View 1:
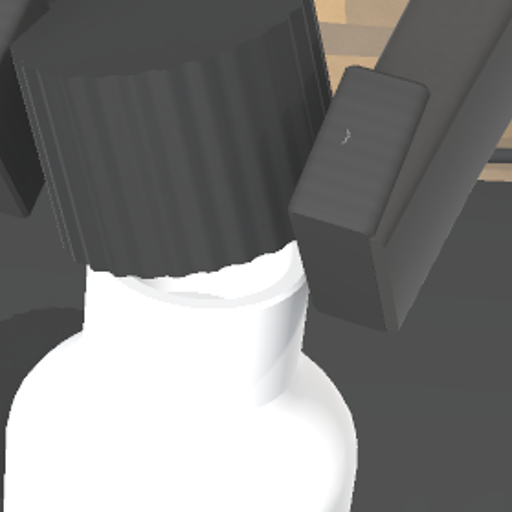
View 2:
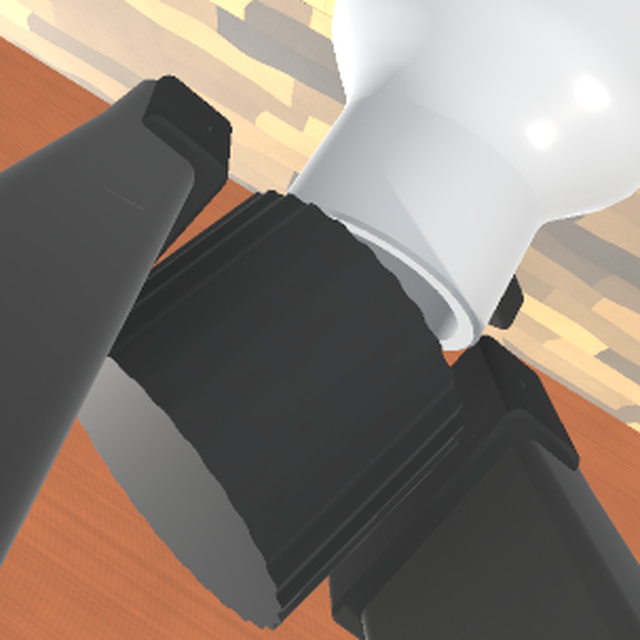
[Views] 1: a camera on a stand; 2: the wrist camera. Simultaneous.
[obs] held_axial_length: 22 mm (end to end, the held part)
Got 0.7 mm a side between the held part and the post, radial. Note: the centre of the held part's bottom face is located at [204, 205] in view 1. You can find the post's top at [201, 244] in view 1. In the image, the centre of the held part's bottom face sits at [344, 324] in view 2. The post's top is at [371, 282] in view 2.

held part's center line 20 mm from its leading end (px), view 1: [164, 34]
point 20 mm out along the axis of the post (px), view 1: [217, 85]
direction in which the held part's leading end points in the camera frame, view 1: [0.20, 0.87, 0.45]
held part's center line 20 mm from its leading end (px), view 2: [183, 463]
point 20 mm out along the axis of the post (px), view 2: [261, 462]
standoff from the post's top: 5 mm
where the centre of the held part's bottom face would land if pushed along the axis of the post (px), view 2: [370, 281]
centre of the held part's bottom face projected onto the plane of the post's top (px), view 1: [200, 244]

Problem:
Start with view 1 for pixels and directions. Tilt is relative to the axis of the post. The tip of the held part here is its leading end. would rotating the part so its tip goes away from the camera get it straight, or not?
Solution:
yes

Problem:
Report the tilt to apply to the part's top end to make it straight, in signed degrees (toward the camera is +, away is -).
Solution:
+7.1°

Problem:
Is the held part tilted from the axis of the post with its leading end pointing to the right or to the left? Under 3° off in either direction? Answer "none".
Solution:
right

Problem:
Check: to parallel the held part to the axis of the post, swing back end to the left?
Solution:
no

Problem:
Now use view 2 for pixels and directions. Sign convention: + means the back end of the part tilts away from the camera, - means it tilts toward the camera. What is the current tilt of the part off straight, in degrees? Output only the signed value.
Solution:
-7.0

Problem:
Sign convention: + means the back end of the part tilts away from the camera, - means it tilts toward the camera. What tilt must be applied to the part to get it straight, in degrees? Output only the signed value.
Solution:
+7.0
